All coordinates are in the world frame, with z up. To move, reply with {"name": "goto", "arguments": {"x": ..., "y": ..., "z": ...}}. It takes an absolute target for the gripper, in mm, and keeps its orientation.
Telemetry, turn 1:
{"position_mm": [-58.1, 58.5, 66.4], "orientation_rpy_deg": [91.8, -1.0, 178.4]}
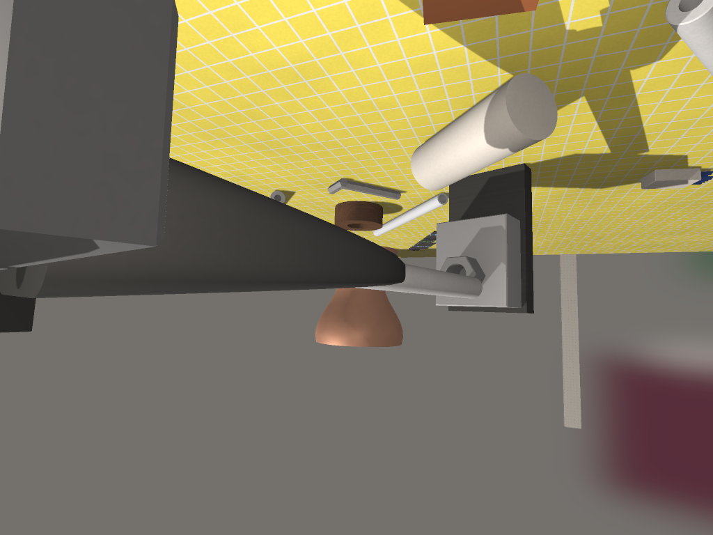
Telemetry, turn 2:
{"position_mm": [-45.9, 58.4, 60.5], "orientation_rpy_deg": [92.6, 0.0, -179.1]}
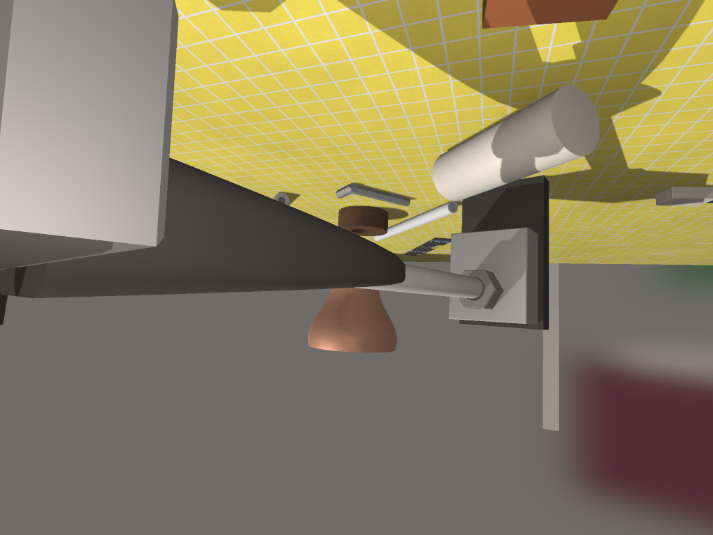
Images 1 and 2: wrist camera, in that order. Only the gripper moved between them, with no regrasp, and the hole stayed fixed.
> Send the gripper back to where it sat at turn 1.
{"name": "goto", "arguments": {"x": -58.1, "y": 58.5, "z": 66.4}}
